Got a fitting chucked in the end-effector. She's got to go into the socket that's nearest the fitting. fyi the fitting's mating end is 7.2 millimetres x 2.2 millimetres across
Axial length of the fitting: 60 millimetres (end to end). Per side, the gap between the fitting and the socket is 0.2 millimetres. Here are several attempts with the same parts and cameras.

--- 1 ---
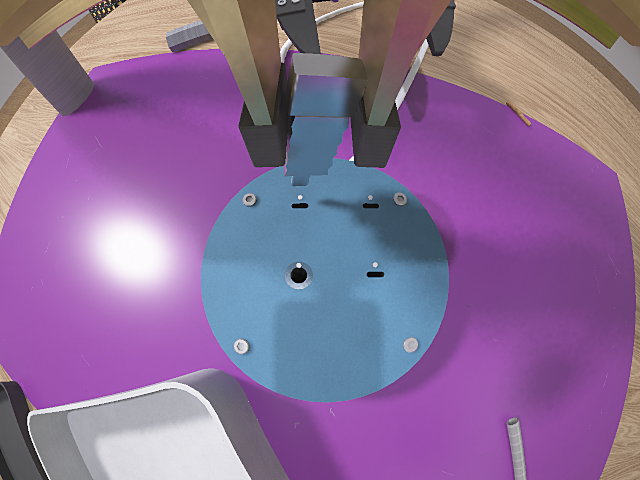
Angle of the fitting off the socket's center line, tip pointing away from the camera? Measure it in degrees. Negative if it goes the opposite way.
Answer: 2

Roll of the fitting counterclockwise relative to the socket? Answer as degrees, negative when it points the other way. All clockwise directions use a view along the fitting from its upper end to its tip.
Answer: 7

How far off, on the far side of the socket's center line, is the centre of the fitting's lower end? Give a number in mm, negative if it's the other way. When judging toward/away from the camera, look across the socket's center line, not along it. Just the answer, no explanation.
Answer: 4.7

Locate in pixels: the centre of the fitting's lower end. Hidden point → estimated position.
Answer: (299, 183)

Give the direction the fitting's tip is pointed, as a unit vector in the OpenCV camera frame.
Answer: [-0.17, 0.28, 0.95]

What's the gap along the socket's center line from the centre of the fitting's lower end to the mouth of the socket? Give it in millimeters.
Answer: 11.3 mm

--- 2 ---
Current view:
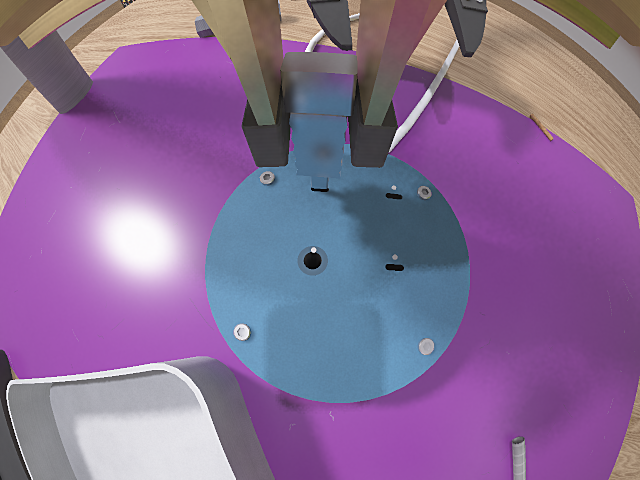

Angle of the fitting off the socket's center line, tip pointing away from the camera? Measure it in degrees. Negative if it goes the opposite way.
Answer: 0

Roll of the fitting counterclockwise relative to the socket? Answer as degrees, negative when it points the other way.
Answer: 0

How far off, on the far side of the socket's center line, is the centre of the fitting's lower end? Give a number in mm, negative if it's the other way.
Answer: -0.1

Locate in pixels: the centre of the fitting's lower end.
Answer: (319, 186)

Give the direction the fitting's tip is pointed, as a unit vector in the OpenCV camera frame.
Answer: [0.02, 0.31, 0.95]

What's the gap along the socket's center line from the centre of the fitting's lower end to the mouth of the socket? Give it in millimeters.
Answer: 2.3 mm

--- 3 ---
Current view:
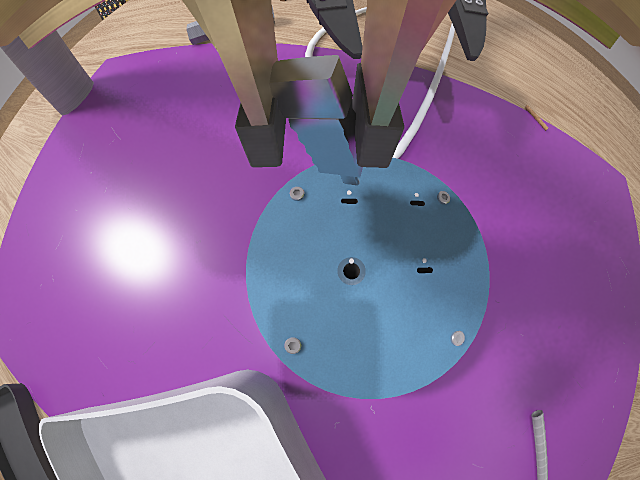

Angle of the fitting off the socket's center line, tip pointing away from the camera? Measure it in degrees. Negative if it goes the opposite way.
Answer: 5

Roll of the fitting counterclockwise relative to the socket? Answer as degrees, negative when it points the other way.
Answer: -16

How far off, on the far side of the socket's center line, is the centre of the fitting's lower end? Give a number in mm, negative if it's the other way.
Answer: 3.6

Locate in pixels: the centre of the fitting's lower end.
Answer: (351, 182)

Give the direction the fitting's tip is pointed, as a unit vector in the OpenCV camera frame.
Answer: [0.31, 0.26, 0.91]

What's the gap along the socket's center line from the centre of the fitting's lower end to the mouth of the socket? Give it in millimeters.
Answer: 10.0 mm

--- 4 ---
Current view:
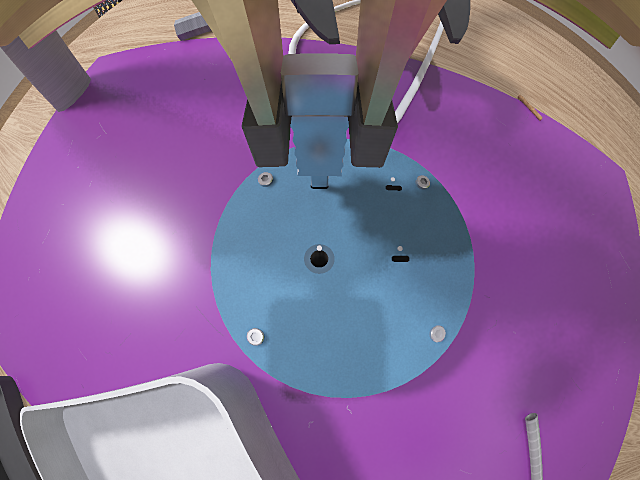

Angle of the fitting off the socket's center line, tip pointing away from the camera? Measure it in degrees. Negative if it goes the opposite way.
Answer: 0

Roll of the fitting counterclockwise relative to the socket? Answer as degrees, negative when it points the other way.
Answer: 0

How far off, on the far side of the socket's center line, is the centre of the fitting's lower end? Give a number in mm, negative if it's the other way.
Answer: 0.0

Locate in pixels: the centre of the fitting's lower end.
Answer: (319, 184)

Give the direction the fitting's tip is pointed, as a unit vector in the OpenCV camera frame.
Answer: [0.02, 0.29, 0.96]

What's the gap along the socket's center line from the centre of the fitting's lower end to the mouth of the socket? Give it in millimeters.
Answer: 1.2 mm

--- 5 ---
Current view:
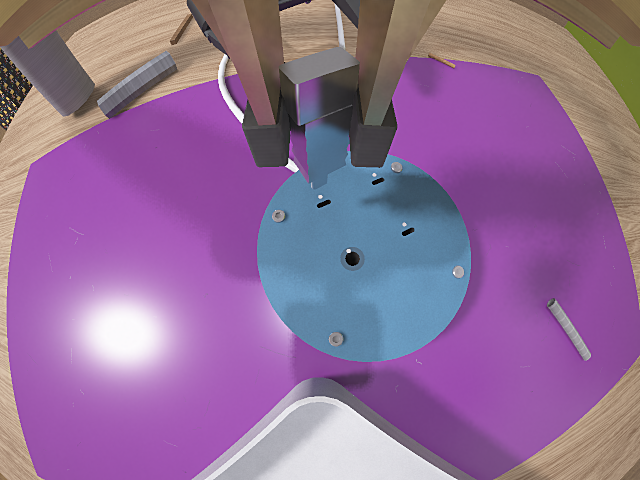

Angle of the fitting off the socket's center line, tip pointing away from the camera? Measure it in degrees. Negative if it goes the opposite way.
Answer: 0

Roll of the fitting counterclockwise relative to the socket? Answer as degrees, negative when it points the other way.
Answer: 5

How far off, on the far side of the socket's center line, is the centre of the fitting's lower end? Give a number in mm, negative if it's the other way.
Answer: -2.6

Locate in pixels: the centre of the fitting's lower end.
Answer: (319, 184)

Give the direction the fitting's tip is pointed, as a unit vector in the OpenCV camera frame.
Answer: [0.02, 0.29, 0.96]

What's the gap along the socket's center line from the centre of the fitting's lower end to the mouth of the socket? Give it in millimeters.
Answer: 23.9 mm

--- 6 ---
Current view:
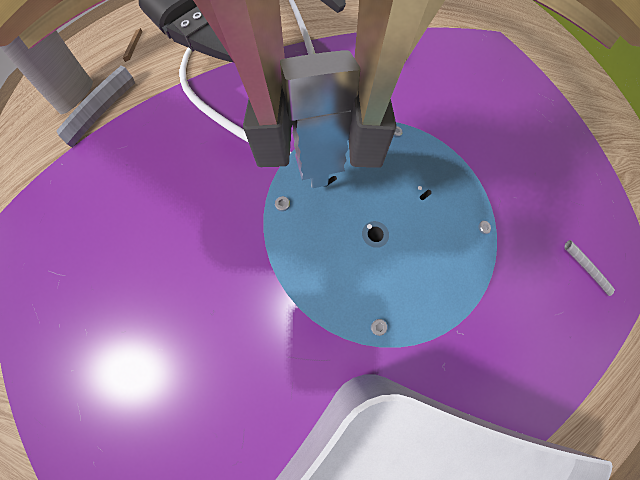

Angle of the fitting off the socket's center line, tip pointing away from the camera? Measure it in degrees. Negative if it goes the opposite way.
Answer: 0

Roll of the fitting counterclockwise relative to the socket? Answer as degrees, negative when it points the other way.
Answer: -23

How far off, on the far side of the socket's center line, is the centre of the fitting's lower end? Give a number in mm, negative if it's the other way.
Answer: -5.4

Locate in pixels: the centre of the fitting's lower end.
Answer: (319, 184)

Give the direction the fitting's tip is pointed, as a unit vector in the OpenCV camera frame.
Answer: [0.02, 0.29, 0.96]

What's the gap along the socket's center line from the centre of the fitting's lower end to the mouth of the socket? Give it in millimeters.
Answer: 6.0 mm

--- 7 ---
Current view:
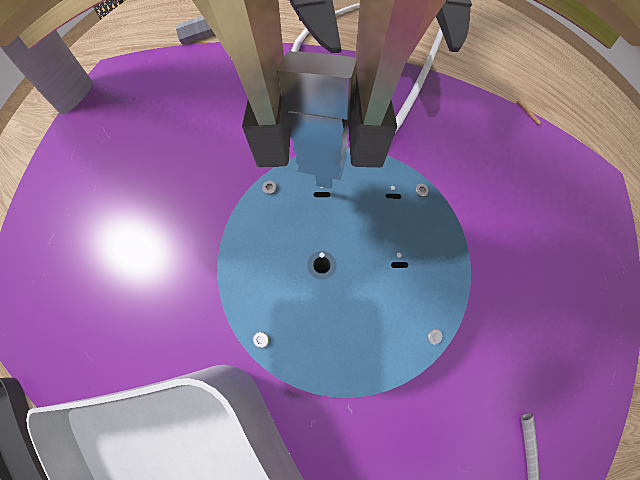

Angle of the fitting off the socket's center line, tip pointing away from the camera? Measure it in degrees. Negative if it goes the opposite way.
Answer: 0

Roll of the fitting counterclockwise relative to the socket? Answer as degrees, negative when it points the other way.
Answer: -14

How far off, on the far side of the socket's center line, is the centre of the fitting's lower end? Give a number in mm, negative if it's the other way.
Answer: 1.2

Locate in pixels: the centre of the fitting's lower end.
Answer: (323, 185)

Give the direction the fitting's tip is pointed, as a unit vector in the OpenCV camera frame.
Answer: [0.06, 0.29, 0.95]

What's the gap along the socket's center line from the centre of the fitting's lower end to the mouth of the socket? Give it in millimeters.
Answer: 6.3 mm

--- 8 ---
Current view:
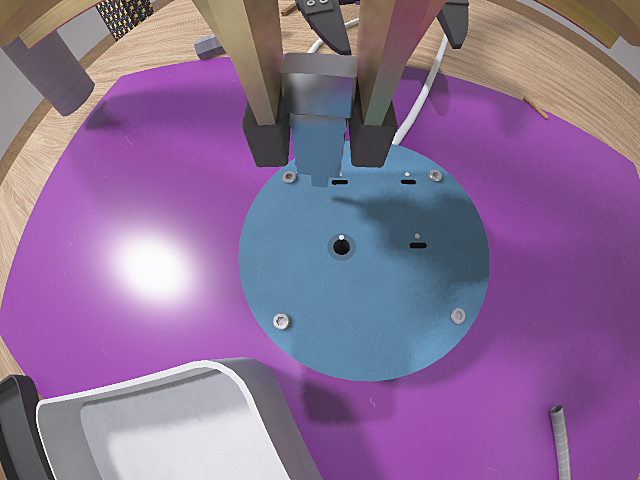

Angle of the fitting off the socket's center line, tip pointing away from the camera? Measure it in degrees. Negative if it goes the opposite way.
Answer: 5

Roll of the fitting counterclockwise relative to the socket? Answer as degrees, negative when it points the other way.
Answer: -6

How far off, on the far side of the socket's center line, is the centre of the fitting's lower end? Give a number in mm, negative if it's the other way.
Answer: -6.1

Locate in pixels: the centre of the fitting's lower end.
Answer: (319, 184)

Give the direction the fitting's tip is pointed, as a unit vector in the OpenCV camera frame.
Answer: [0.02, 0.29, 0.96]

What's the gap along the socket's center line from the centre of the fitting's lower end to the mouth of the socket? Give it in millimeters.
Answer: 8.3 mm
